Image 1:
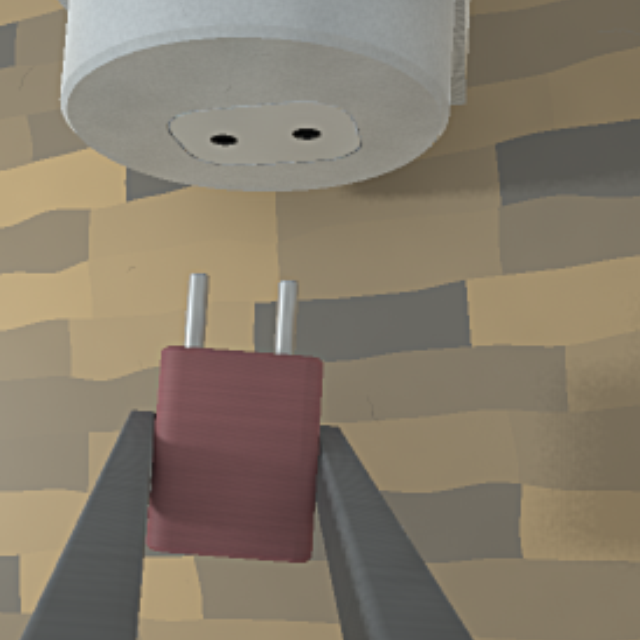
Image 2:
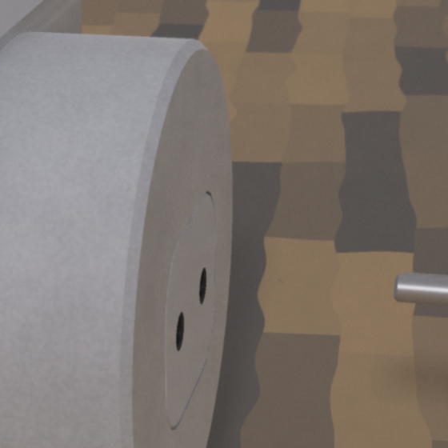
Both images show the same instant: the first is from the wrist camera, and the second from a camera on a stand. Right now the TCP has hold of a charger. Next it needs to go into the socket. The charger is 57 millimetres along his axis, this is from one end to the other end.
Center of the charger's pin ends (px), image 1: [244, 278]
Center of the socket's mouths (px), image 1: [264, 137]
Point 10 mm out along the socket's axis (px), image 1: [261, 180]
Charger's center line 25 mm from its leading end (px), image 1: [235, 395]
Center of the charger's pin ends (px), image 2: [399, 286]
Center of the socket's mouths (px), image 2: [191, 308]
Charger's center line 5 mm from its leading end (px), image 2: [431, 288]
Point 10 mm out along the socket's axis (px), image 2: [251, 313]
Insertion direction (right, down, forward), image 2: [-0.96, -0.08, 0.26]
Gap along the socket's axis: 33.7 mm
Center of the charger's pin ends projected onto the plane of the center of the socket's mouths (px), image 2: [191, 269]
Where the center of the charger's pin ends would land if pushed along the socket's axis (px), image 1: [254, 124]

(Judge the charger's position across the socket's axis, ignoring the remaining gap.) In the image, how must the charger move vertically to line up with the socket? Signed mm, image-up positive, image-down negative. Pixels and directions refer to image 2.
-6.4 mm

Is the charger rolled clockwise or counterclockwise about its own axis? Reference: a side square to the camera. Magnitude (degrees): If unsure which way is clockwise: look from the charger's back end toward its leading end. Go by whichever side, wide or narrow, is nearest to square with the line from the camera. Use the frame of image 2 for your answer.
1.4° counterclockwise

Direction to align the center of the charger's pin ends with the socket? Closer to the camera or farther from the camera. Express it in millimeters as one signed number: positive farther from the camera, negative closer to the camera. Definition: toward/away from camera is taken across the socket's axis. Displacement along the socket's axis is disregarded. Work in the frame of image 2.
3.2

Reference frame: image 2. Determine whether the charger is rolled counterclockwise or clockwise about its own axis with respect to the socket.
Clockwise

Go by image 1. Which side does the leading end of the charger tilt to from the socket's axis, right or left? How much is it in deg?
0.1° right
